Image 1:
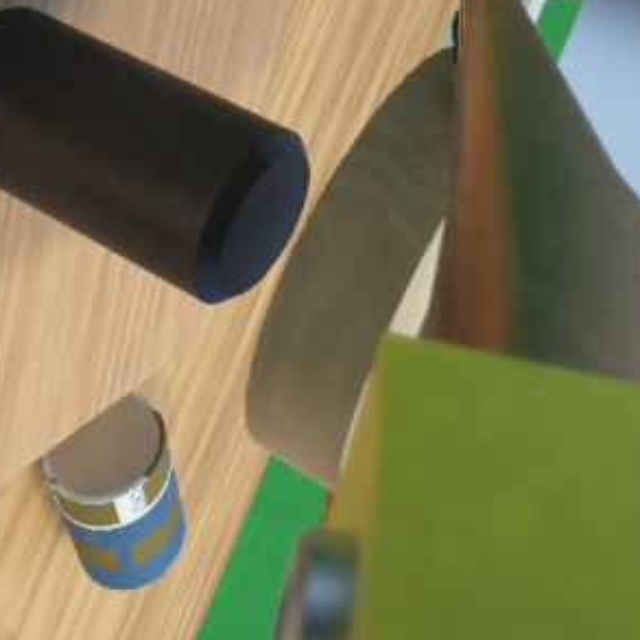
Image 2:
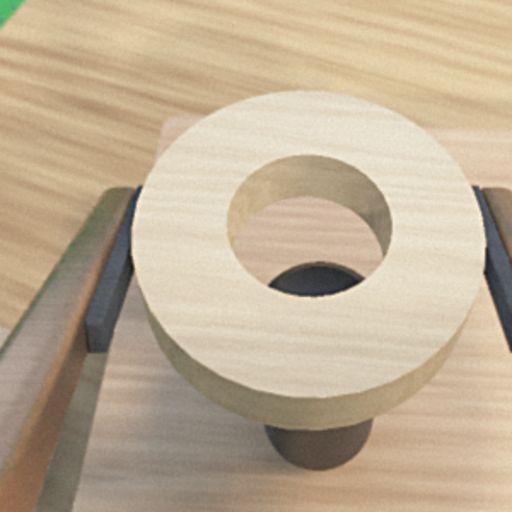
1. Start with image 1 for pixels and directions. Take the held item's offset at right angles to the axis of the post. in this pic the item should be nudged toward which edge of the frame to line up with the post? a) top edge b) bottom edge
b
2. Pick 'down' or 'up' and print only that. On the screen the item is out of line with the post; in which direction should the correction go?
down
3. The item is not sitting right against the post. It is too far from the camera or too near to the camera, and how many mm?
Too far from the camera, by 1.5 mm.
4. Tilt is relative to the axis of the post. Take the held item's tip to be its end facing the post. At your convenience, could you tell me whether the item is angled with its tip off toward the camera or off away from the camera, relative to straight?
Toward
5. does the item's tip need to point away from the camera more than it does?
yes
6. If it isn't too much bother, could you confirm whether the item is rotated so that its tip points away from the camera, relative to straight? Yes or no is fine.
No
